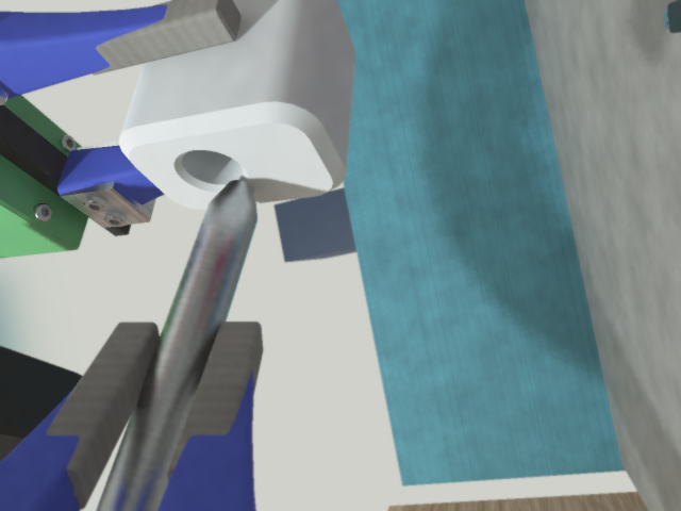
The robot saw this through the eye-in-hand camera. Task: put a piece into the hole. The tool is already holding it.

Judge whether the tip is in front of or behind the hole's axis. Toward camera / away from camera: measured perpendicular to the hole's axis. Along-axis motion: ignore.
Behind
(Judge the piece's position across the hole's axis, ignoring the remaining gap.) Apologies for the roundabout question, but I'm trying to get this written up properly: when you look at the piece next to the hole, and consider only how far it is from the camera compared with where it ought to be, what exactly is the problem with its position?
It's too far from the camera
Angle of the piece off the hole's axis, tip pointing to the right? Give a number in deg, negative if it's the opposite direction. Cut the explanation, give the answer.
7.0
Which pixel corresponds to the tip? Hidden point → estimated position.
(241, 188)
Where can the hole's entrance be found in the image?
(211, 172)
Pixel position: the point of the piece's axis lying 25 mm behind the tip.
(202, 303)
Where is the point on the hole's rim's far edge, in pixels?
(209, 188)
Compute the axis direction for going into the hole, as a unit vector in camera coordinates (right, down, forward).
[0.08, -0.89, 0.44]
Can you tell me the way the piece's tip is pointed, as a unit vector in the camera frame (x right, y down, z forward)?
[0.20, -0.87, 0.44]
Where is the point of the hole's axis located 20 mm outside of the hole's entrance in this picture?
(191, 266)
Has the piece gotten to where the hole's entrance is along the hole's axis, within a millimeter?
Yes
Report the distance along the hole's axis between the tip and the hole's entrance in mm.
0.5 mm
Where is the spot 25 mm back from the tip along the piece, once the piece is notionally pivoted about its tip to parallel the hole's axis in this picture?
(219, 306)
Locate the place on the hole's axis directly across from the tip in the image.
(211, 174)
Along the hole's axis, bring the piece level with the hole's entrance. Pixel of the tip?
(241, 186)
